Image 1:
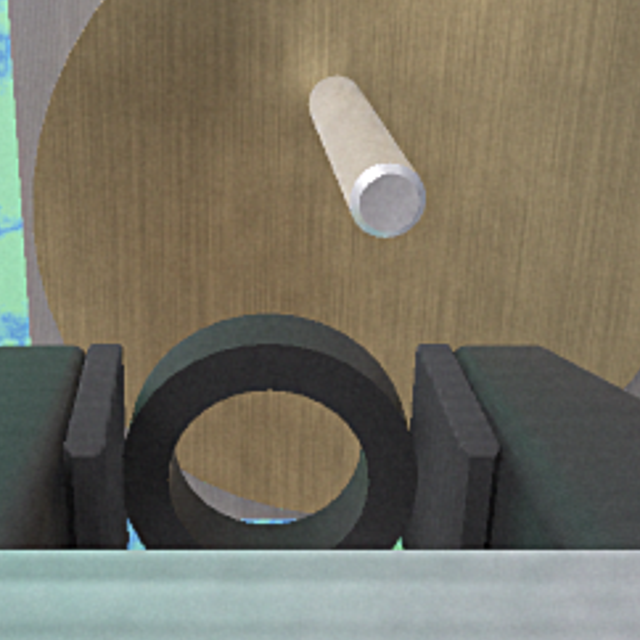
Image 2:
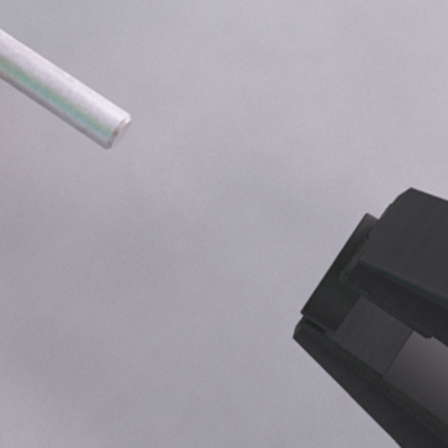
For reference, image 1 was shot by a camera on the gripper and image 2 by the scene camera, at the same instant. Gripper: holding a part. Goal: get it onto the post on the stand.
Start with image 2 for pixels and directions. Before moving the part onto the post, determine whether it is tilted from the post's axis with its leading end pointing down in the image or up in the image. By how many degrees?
down, 2 deg
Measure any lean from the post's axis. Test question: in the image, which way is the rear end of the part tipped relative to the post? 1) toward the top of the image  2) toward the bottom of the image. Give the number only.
1
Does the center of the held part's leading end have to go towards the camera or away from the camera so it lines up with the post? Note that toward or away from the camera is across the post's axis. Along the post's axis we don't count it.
away
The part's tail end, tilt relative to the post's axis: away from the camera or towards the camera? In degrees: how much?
towards, 2 deg
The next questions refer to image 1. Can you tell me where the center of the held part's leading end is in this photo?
(267, 442)
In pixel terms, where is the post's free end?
(389, 203)
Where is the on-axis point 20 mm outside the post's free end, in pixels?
(422, 264)
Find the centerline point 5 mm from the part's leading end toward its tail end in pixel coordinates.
(268, 475)
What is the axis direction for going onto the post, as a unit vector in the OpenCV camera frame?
[0.00, -0.41, 0.91]
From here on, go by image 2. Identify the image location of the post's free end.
(121, 134)
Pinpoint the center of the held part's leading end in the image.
(332, 262)
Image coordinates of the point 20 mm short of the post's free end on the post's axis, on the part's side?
(212, 195)
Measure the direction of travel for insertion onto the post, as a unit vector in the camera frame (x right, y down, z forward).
[-0.78, -0.56, 0.29]
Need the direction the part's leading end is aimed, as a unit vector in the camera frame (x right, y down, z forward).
[-0.79, -0.53, 0.32]
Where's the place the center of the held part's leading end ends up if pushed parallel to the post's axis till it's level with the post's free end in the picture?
(113, 117)
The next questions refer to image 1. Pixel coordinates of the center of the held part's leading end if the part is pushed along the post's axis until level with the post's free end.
(247, 254)
